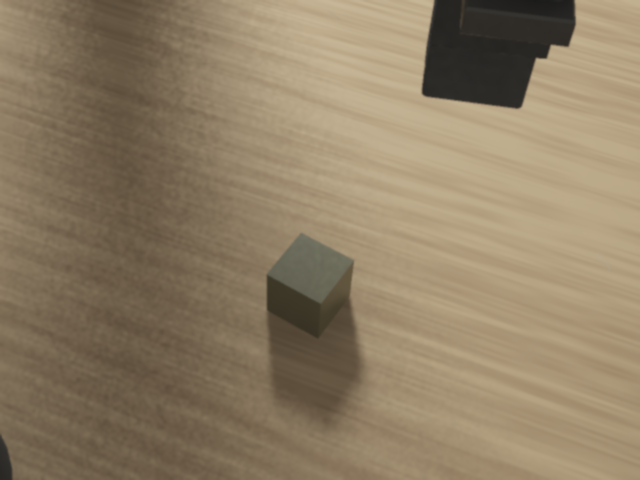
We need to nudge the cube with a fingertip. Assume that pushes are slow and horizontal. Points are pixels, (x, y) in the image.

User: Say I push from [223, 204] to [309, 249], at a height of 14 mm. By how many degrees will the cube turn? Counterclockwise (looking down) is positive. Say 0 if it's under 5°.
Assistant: -51
